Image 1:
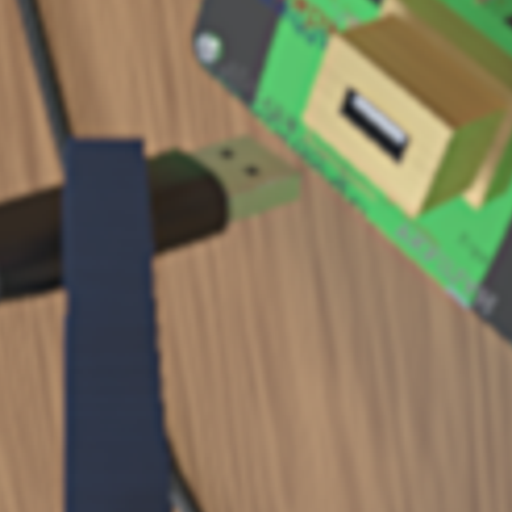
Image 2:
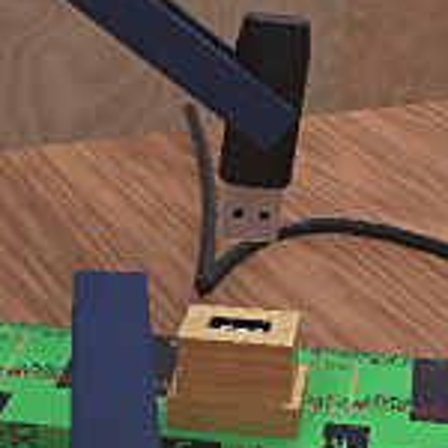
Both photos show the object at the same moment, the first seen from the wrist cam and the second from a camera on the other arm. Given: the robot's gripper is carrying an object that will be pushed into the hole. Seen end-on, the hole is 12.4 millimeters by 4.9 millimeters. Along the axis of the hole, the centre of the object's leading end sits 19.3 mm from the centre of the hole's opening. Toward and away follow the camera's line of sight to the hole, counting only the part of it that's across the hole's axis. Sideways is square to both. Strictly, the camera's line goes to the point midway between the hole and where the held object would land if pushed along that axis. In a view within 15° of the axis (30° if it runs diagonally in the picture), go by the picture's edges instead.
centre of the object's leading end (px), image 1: [272, 166]
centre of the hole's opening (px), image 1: [374, 125]
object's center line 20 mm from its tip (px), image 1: [147, 207]
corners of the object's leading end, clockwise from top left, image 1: [246, 132], [302, 170], [300, 200], [244, 161]
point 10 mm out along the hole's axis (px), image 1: [325, 145]
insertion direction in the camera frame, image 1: [0.74, -0.21, 0.64]
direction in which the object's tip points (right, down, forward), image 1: [0.81, -0.19, 0.55]
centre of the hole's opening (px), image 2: [239, 324]
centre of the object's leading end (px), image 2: [245, 237]
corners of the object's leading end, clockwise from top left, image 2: [215, 230], [273, 235], [276, 243], [217, 238]
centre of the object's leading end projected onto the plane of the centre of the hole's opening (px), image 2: [243, 323]
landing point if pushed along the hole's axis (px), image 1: [369, 125]
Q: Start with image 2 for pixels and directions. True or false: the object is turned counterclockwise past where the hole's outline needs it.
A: True
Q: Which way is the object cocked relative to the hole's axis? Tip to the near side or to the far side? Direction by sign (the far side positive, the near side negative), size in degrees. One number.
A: -2.0
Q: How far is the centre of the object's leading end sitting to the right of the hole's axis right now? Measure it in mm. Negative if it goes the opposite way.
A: +0.7
